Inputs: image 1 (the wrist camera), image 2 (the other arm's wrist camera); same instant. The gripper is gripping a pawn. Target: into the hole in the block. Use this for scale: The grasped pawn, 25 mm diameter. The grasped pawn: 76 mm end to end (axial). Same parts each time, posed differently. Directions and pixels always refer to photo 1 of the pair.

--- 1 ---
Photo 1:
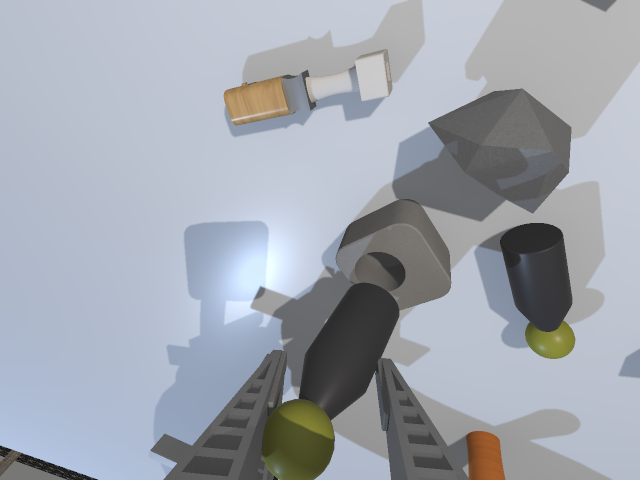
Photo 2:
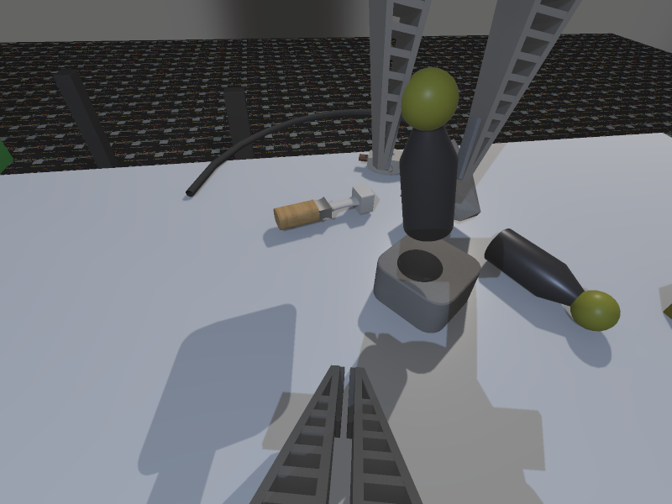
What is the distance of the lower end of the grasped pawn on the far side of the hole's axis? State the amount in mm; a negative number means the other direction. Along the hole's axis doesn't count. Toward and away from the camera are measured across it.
-2

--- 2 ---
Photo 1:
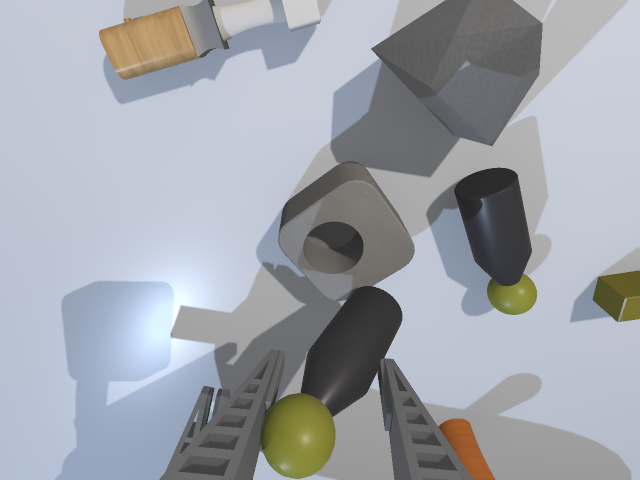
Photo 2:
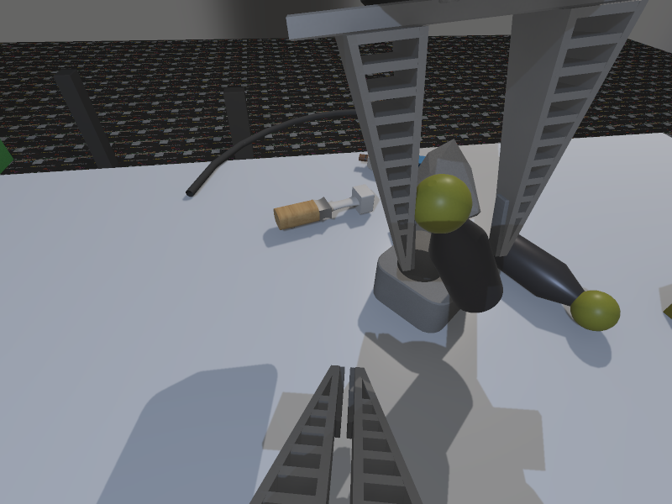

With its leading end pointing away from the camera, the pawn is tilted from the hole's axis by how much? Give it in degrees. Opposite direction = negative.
7

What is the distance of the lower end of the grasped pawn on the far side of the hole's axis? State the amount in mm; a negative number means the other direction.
31

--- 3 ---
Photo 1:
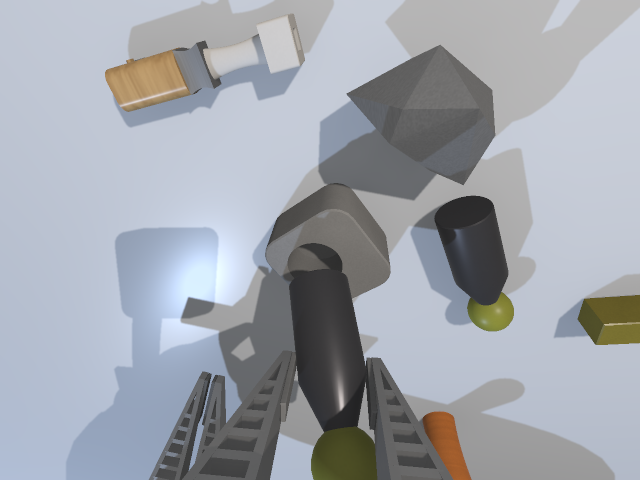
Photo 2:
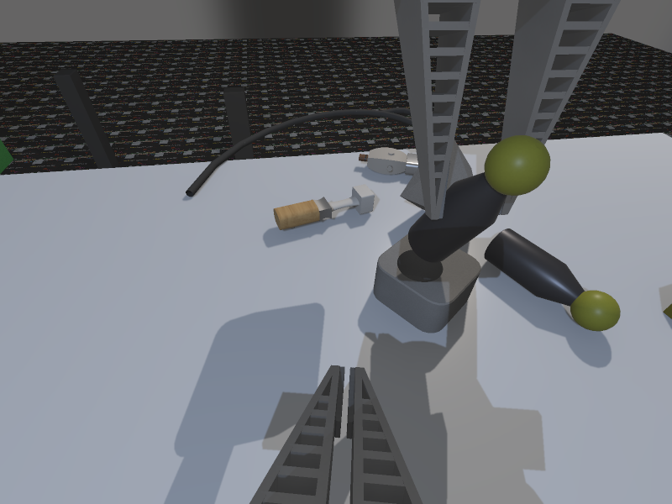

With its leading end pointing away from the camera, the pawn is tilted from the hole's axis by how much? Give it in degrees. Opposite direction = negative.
-21

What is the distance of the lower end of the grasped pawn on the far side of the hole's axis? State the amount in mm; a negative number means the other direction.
-3

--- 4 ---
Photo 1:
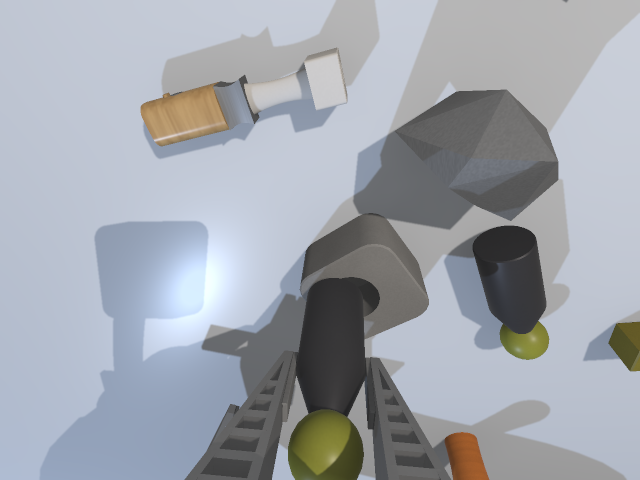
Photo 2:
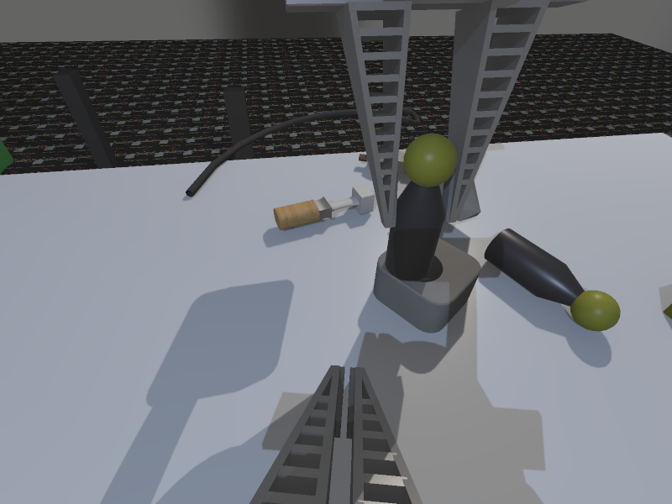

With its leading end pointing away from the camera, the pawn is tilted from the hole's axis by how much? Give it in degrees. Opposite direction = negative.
0

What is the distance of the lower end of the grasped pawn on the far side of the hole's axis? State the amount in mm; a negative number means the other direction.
-1

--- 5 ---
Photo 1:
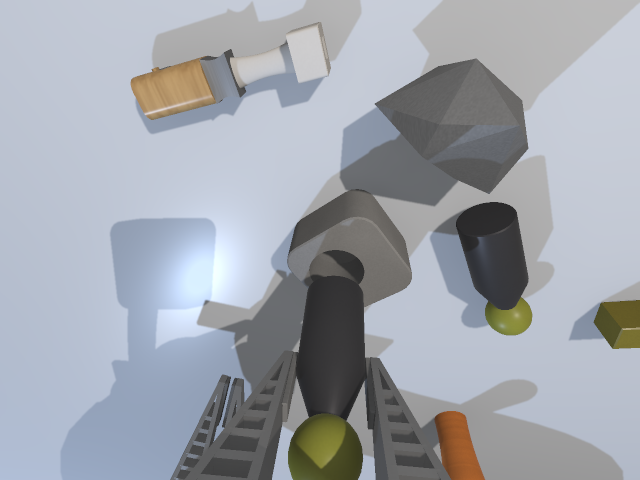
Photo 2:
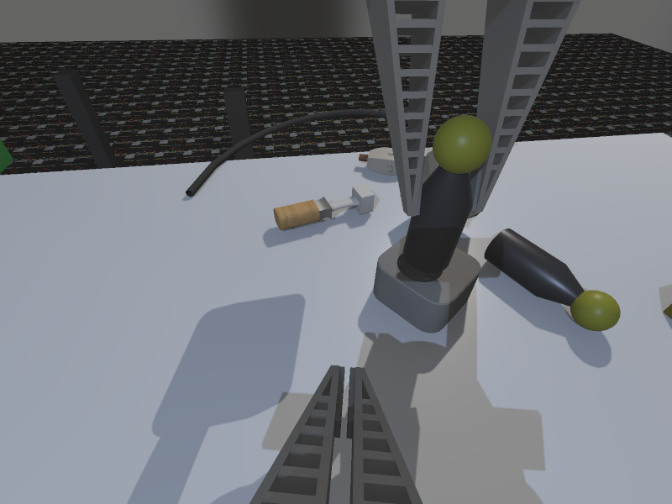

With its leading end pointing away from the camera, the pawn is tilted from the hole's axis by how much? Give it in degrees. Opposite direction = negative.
-3

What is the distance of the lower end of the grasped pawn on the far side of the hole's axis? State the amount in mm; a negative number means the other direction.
4

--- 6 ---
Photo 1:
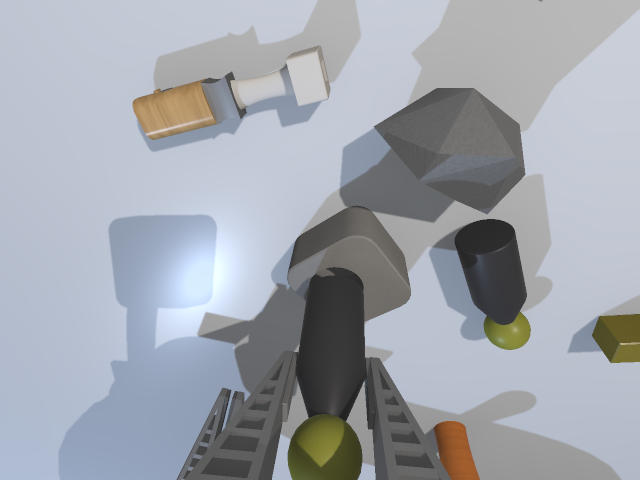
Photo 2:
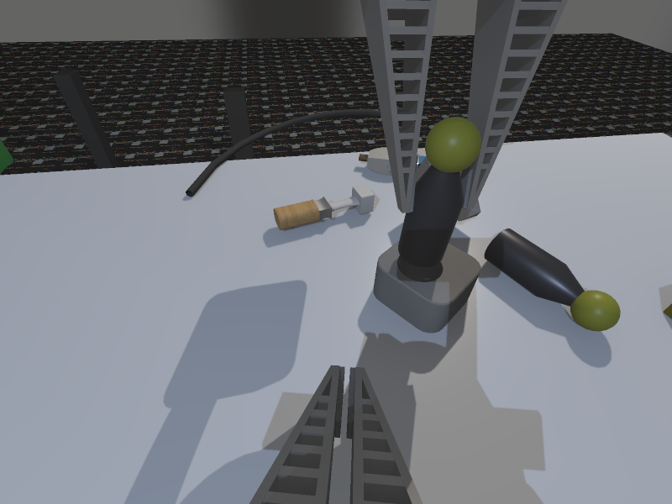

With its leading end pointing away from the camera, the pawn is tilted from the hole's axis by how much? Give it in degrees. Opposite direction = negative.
-4

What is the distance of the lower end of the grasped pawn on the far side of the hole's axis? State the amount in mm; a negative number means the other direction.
-3
